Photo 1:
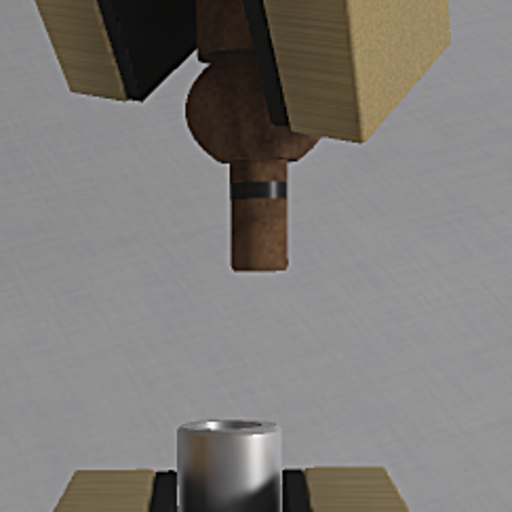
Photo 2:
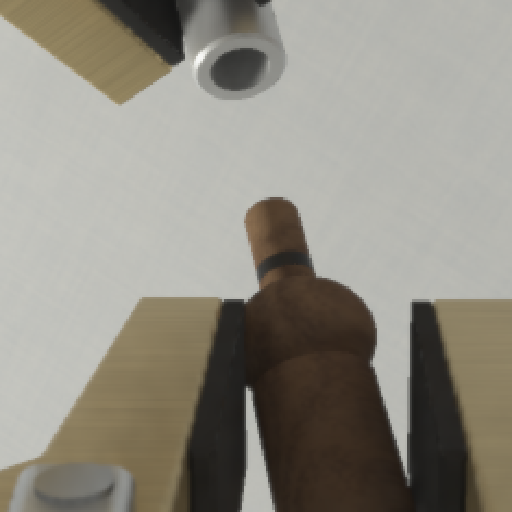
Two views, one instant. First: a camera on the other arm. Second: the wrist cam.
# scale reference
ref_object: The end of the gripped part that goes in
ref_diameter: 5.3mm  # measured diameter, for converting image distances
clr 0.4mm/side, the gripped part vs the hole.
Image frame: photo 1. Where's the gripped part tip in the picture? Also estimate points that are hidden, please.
(259, 271)
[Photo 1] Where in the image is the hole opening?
(228, 424)
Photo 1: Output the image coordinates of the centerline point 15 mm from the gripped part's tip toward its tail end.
(257, 109)
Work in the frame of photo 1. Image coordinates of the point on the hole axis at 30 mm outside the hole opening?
(223, 92)
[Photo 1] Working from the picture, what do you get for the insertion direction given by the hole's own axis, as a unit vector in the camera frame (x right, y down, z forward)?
[0.02, 1.00, 0.10]
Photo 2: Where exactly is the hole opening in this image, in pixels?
(240, 69)
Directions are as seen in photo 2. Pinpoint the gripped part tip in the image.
(270, 212)
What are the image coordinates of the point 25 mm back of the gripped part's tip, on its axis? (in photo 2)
(327, 438)
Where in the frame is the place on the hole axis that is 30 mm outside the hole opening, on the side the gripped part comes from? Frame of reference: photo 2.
(303, 317)
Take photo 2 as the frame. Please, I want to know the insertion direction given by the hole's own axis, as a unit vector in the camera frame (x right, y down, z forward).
[-0.19, -0.78, 0.60]
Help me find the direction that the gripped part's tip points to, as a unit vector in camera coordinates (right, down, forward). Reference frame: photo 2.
[-0.19, -0.78, 0.60]
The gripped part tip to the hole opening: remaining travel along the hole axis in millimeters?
14.0 mm
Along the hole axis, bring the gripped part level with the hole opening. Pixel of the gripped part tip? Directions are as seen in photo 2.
(244, 107)
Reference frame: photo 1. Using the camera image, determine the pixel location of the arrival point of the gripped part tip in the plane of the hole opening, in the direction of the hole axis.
(261, 418)
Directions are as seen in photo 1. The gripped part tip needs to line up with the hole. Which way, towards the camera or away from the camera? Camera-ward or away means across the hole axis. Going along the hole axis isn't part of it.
Towards
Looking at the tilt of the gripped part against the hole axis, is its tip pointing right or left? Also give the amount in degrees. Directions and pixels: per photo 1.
0°
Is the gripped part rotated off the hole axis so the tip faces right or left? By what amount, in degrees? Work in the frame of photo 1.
0°
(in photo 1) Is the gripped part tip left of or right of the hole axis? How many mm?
Right, 3.1 mm
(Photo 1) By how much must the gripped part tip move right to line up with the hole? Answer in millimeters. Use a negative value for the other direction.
-3.1
